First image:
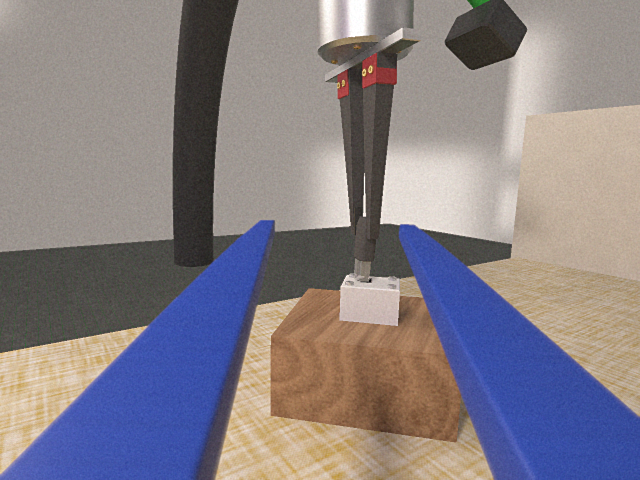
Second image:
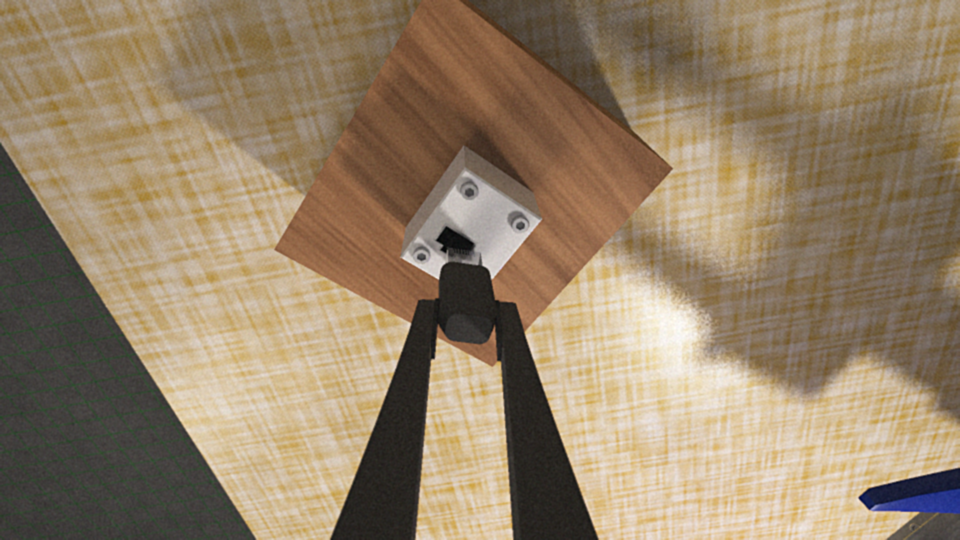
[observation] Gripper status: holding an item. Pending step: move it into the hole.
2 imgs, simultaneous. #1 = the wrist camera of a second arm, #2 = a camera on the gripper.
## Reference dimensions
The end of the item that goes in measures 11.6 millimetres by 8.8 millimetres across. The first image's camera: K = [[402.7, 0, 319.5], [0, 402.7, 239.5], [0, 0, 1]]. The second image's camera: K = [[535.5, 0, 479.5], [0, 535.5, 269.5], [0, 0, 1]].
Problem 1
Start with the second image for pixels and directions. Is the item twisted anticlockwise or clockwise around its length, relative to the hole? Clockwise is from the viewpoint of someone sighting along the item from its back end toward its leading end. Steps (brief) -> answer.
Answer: Across its leading end, its midline runs from (446,255) to (478,260)
Matched to the hole, that would run from (448,249) to (476,266)
So it's rolled about 24° anticlockwise
So: Anticlockwise
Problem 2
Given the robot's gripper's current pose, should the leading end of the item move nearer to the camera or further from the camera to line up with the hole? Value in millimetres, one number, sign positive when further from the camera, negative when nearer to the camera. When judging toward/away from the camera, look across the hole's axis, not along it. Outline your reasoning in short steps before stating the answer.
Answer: The second image: leading end at (462,258), hole at (455,241)
The first image: leading end at (361,279), hole at (366,280)
Let g be the gap along the axis, d the offset away from the second image's camera, and s the offset to the right in the second image
s ≈ 2.5 mm
In the second image it looks 5.7 mm out along the axis: 0.45 g + 0.89 d - 0.01 s = 5.7
In the first image it looks 0.4 mm out along the axis: 0.97 g - 0.14 d - 0.22 s = 0.4
Solving: g = 1.8 mm, d = 5.5 mm
So: -5.5
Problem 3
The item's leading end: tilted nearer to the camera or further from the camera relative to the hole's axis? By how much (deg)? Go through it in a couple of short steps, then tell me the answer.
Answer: If it were straight, the item would be seen about 29° from end-on
It's seen about 26° from end-on
Its back end leans 29 - 26 = 3° nearer to the camera, so its leading end points further from the camera
So: Further, 3°
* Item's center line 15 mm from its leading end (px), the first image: (363,258)
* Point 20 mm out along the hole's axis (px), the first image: (367,253)
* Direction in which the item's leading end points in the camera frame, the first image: [-0.07, 0.98, 0.18]
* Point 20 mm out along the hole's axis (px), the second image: (455,270)
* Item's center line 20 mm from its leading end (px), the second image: (464,286)
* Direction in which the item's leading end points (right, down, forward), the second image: [-0.07, -0.46, 0.89]
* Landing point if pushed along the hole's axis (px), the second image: (462,255)
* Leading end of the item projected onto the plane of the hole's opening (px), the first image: (361,281)
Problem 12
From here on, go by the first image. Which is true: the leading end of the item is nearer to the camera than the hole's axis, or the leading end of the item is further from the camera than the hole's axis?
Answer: Nearer
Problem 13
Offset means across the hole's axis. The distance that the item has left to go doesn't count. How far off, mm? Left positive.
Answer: 3.4 mm
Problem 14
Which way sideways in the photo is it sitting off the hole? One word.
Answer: left
